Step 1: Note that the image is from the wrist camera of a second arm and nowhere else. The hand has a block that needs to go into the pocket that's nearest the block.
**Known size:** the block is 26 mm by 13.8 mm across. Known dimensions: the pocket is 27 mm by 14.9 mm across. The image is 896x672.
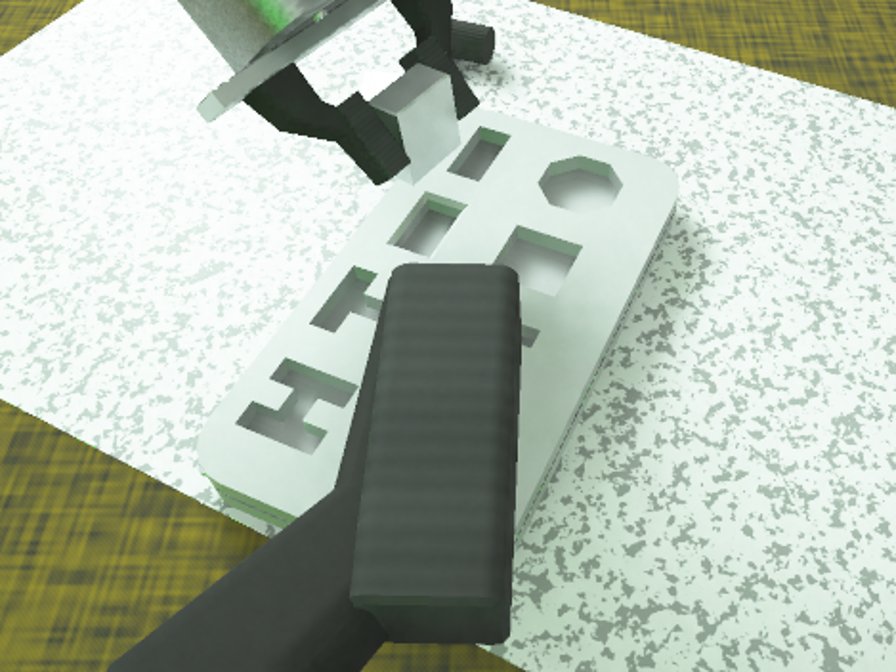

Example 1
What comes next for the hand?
Swing the block's rear end 4 degrees to the right and 3 degrees toward the viewer, pivoting on its bottom. Turn it 12 degrees anticlockwise, as seen from its rear end. Shift the block 1.1 mm to the left and 1.5 mm toward the viewer. Then guide it straight in.
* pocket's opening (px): (428, 224)
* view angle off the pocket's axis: 45 degrees
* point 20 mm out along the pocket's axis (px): (423, 184)
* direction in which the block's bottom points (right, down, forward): [0.06, 0.64, 0.77]
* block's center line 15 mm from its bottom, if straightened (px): (418, 125)
